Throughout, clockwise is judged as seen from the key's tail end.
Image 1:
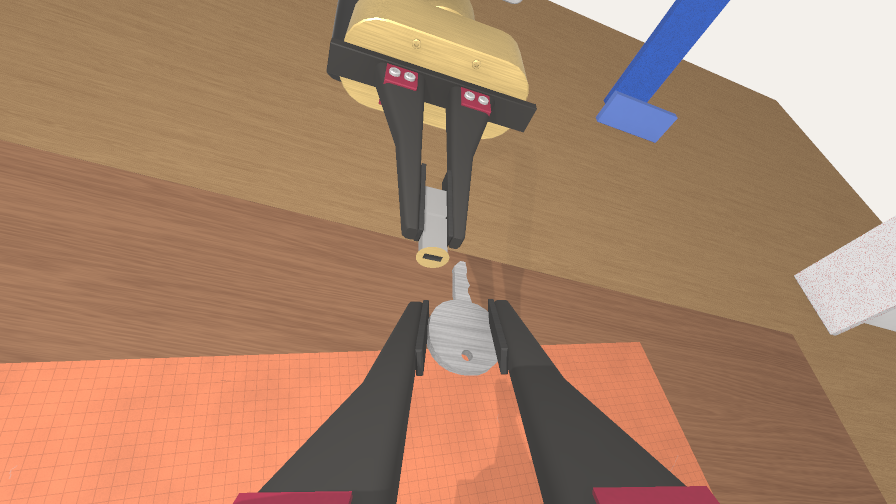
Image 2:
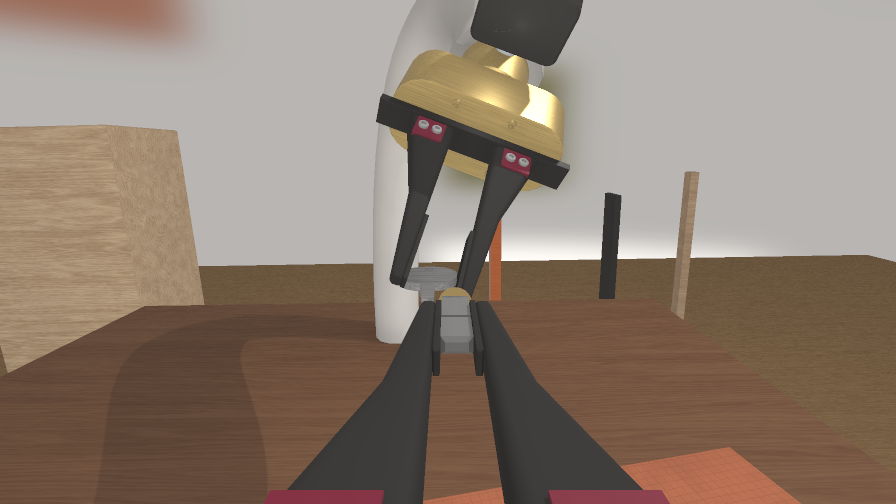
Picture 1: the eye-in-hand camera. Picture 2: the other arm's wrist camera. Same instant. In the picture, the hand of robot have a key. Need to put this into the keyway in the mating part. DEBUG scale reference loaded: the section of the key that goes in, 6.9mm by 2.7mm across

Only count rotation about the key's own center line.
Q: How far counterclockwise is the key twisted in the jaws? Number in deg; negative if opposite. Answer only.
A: -20.4

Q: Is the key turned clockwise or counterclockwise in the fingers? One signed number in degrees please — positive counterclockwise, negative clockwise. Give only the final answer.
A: -20.4

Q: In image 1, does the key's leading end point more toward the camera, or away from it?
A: Away
